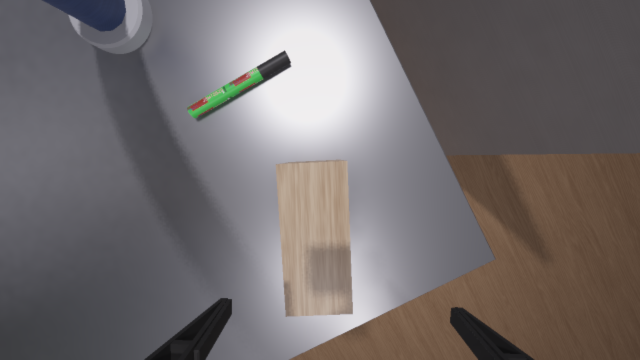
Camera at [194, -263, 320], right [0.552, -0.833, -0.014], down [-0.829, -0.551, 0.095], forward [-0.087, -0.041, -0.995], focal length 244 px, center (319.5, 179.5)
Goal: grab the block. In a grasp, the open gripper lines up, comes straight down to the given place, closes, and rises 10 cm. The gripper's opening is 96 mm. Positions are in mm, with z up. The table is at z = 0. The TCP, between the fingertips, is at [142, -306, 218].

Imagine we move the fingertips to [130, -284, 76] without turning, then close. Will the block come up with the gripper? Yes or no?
Yes

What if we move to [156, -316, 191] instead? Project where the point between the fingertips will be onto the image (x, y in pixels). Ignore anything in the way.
[365, 269]

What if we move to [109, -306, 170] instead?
[307, 303]
